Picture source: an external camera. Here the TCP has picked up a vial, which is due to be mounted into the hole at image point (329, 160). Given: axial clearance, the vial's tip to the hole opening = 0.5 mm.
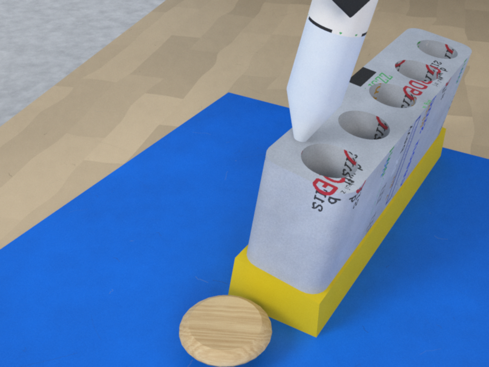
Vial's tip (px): [300, 138]
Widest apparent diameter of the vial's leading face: 14 px
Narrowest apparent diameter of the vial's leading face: 7 px
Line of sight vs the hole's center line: 56 degrees
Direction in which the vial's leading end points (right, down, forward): [-0.22, 0.80, 0.56]
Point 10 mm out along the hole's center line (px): [334, 142]
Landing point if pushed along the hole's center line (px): [300, 139]
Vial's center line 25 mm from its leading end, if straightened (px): [310, 93]
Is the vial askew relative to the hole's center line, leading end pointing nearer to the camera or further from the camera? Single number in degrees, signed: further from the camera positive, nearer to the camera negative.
-3
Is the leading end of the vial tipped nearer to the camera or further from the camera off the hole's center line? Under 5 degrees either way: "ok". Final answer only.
ok
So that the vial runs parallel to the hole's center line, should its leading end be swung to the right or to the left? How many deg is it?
4 degrees right
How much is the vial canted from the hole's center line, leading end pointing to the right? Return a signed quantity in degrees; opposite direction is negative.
-4
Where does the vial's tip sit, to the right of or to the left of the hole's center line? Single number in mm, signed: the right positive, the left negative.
-16.0
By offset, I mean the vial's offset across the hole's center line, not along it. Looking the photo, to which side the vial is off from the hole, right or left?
Left
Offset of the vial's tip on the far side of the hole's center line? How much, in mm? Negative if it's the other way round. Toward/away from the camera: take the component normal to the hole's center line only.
12.0
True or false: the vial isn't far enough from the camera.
False
